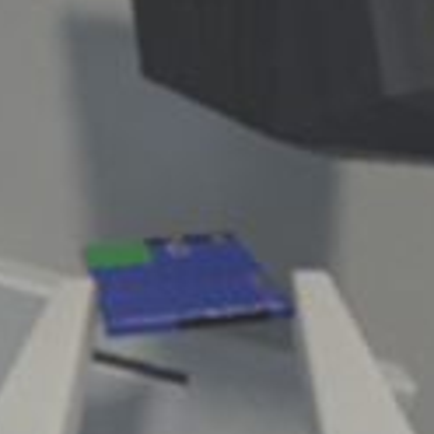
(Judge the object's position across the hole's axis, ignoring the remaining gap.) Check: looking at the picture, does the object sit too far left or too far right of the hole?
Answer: Too far right
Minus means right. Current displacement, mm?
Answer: -7 mm
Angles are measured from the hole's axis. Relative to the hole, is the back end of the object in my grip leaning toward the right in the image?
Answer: Yes
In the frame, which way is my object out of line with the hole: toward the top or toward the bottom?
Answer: top
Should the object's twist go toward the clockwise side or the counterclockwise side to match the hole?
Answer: clockwise
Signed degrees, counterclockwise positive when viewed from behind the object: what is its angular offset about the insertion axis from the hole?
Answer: +18
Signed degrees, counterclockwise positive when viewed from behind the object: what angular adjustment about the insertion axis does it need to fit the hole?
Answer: -18
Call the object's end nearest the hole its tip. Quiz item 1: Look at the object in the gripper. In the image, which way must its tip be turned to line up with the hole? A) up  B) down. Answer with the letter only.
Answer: B
